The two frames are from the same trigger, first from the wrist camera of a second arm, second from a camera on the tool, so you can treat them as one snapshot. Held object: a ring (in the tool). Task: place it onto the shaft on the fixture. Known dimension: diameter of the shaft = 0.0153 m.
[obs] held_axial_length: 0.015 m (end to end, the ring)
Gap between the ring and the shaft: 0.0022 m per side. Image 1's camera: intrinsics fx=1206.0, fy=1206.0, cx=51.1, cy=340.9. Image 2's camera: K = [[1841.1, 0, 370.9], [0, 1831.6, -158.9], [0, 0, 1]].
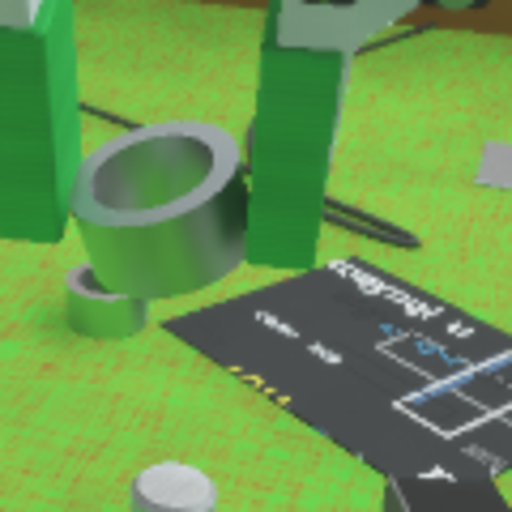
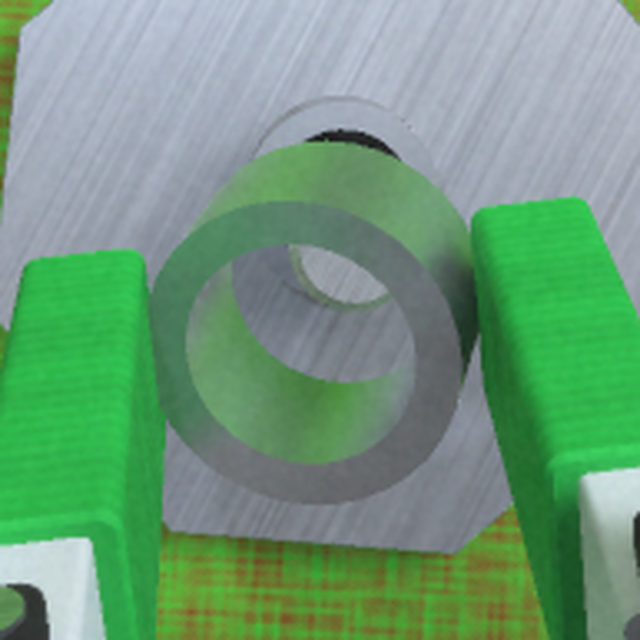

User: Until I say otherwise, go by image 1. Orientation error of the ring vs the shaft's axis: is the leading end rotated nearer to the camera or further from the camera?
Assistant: further
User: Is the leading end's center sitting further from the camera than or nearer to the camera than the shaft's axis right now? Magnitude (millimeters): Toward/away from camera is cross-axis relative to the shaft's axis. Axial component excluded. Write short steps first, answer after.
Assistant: Leading end at [173, 245], shaft at [173, 484]
Gap along the axis ≈ 44.8 mm
Pushed straight on, it lands at [159, 469]
Its miss has a component of 14.1 px further from the camera
Scale that way ≈ 3.36 px/mm
Offset = 14.1 / 3.36 = 4.2 mm
Final answer: 4.2 mm further
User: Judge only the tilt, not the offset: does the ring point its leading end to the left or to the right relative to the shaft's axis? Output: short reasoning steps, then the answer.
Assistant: Leading end at [173, 245]
10 mm back along its center line: [158, 195]
If it were straight, that would be at [177, 188]
The difference has a component of 18.1 px to the left
At about 6.4 px/mm, that's 18.1 / 6.4 = 2.8 mm
Its rear end leans asin(2.8 / 10) = 16° that way, so its leading end points to the right
Final answer: right
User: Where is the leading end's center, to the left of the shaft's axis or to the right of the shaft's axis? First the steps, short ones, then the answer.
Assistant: Leading end at [173, 245], shaft at [173, 484]
Gap along the axis ≈ 44.8 mm
Pushed straight on, it lands at [159, 469]
Its miss has a component of 15.6 px to the left
Scale that way ≈ 5.62 px/mm
Offset = 15.6 / 5.62 = 2.8 mm
Final answer: left
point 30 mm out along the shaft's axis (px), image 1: [184, 338]
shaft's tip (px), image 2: [355, 247]
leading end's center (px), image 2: [336, 282]
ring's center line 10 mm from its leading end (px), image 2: [311, 330]
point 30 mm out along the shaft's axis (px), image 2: [367, 292]
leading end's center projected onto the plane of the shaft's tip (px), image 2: [324, 216]
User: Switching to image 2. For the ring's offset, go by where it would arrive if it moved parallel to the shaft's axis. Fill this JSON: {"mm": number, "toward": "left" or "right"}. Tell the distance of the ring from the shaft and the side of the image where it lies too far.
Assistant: {"mm": 3.6, "toward": "left"}
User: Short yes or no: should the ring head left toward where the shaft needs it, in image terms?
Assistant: No
